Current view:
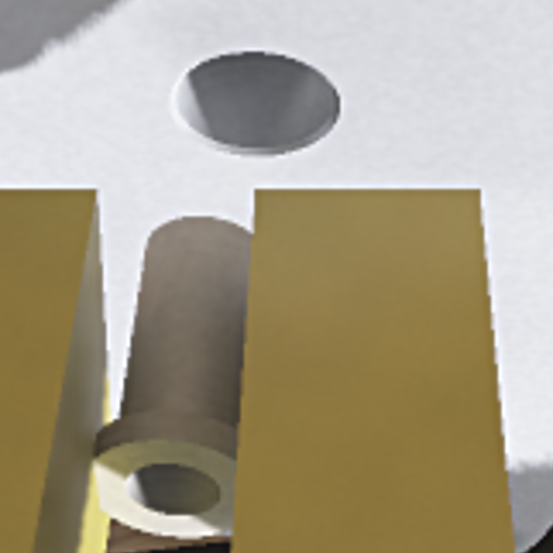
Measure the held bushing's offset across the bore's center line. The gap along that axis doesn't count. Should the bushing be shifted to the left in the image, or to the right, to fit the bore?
It should be shifted to the right.
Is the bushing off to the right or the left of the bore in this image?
The left
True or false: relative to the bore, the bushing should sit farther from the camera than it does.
False
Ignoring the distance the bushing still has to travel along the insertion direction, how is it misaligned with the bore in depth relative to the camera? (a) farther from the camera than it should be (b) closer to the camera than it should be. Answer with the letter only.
a
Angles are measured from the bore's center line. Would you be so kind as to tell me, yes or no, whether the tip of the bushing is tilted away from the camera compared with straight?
Yes
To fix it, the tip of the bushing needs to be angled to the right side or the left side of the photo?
It needs to be angled to the left side.
